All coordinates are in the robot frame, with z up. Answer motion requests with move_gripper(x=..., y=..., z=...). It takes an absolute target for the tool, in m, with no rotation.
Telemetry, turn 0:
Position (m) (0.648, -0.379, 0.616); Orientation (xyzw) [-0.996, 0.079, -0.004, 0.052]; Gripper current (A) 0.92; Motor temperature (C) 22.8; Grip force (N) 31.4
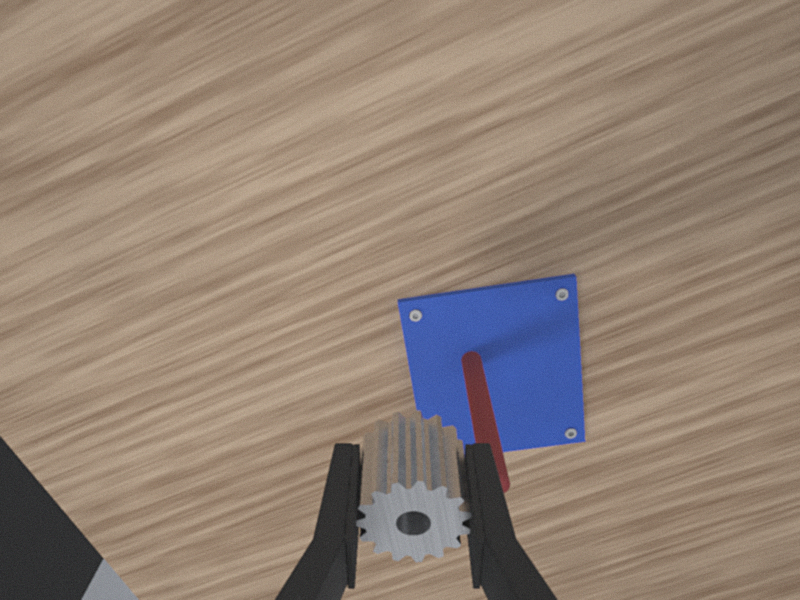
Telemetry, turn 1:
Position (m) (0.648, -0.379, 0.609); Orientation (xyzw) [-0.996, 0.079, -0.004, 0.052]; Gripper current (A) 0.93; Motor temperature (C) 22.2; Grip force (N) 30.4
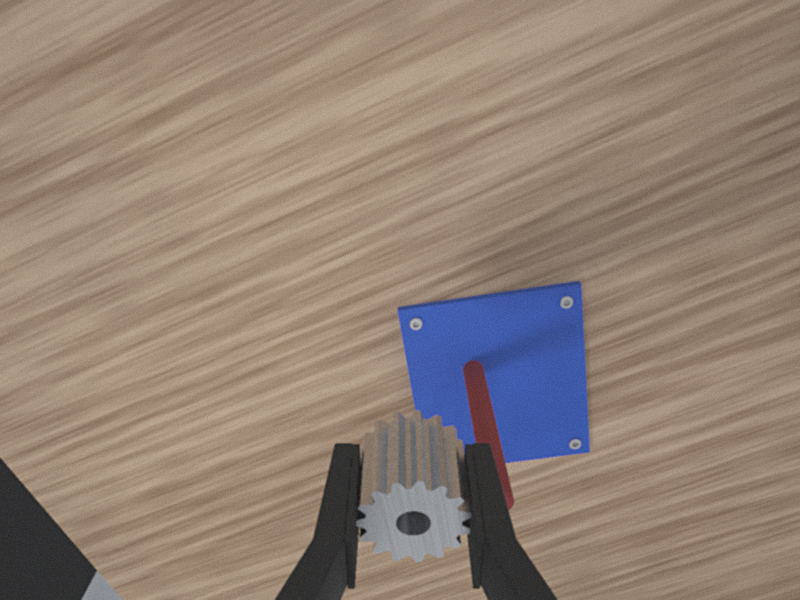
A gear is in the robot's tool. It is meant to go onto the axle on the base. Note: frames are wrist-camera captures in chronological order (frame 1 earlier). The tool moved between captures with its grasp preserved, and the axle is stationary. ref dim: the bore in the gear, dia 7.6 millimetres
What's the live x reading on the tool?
0.648 m
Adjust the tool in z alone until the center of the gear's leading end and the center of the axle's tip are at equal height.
move_gripper(x=0.648, y=-0.379, z=0.608)
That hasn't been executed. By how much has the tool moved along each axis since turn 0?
(0.000, 0.000, -0.007)
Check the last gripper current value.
0.93 A
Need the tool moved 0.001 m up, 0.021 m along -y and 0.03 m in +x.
move_gripper(x=0.678, y=-0.400, z=0.610)
